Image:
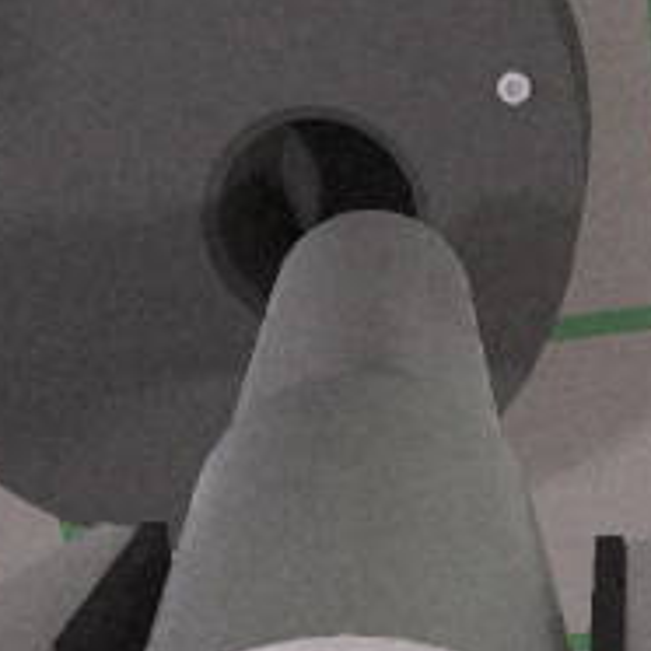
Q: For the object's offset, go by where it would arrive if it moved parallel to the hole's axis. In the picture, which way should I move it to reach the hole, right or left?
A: left
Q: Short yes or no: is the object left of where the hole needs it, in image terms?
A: No
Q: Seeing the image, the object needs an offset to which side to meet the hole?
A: The left
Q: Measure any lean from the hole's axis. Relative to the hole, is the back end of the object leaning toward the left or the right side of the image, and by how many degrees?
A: Toward the right side, 9.9 degrees
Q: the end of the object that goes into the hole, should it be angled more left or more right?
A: right
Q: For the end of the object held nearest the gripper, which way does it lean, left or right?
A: right
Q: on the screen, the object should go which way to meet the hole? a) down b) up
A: b
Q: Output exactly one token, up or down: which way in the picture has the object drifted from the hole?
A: down
